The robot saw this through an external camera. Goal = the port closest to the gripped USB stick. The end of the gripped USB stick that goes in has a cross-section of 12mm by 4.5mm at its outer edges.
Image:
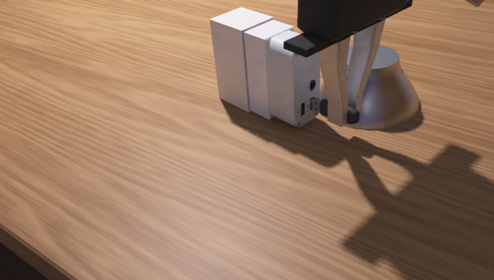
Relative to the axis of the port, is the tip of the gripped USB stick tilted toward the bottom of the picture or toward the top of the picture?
Down

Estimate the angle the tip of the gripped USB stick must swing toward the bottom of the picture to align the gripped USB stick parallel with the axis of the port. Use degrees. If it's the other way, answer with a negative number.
-5

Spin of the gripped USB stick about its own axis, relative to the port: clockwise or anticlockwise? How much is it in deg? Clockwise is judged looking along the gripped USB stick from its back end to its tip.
Hard to tell from this view: probably between 8° clockwise and 24° anticlockwise. A closer look or another angle would help.

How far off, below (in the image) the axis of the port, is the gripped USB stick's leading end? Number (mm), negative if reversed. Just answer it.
0
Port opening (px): x=311, y=103
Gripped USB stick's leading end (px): x=313, y=103
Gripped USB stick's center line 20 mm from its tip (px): x=329, y=109
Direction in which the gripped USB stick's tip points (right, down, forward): [-0.64, -0.28, 0.71]
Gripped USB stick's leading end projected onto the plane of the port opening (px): x=312, y=103
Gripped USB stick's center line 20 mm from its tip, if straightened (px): x=330, y=111
